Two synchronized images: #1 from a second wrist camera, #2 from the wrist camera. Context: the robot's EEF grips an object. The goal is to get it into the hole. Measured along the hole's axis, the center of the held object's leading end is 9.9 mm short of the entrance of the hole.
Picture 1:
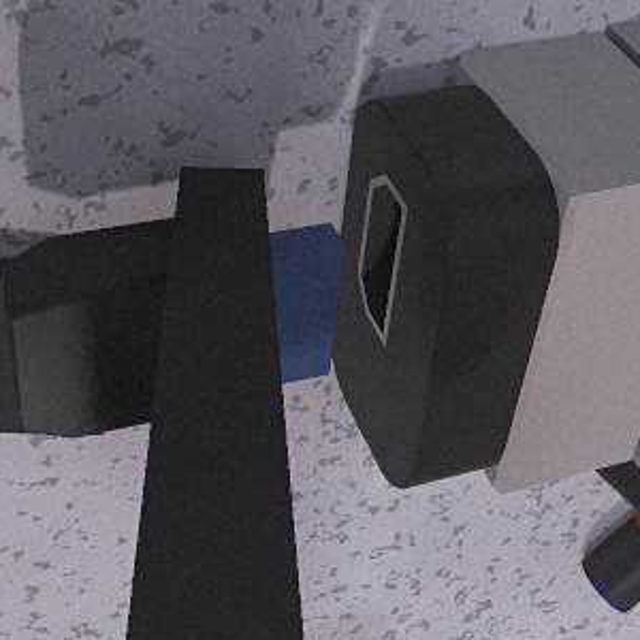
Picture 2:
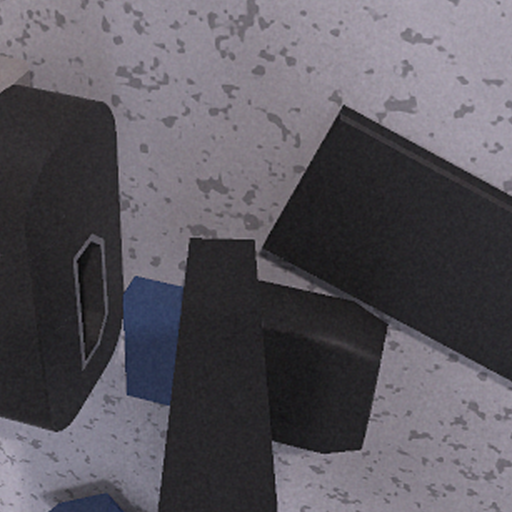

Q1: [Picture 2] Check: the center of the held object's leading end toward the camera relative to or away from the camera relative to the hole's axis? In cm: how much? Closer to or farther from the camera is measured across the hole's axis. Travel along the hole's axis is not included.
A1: Toward, 0.4 cm
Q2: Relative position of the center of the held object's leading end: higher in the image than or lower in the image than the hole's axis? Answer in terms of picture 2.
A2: Lower
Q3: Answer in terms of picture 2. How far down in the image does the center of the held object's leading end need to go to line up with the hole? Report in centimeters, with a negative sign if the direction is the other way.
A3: -0.4
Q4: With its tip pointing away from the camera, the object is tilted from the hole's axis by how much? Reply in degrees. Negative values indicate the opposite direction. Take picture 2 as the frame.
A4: -0.9
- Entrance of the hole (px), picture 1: (379, 253)
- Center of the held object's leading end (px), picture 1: (326, 291)
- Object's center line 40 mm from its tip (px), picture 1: (21, 347)
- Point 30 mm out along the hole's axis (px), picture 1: (169, 293)
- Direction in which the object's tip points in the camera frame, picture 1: [0.95, -0.14, 0.29]
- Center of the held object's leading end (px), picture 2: (133, 330)
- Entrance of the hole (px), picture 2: (92, 296)
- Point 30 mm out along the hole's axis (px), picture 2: (257, 336)
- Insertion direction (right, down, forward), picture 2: [-0.96, -0.21, 0.18]
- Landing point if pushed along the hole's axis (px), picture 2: (78, 316)
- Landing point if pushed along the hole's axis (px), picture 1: (395, 278)
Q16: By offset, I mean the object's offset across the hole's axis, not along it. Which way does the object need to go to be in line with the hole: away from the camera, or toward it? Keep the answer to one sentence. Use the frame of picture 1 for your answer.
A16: It needs to go away from the camera.
